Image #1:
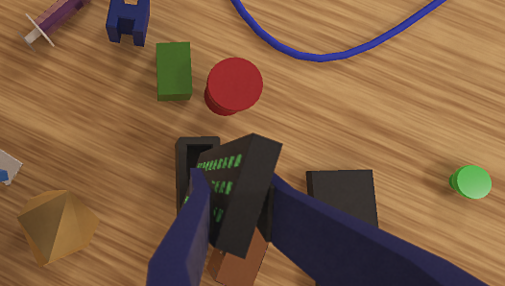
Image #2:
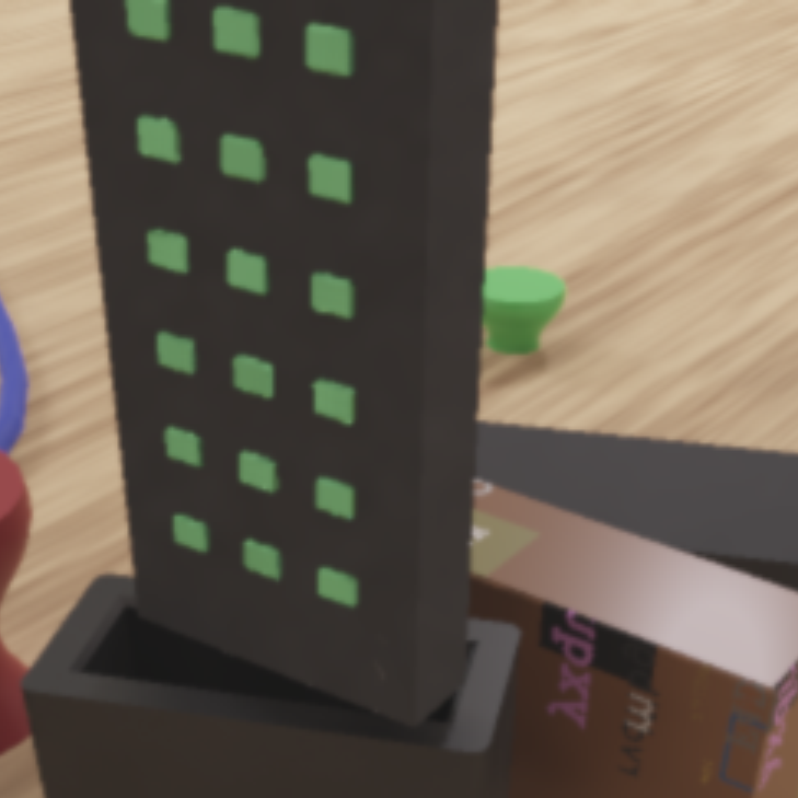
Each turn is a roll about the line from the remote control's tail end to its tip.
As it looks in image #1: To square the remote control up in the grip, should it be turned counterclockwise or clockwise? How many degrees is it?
counterclockwise, 21°
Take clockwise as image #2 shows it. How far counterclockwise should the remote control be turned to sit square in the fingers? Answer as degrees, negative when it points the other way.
21
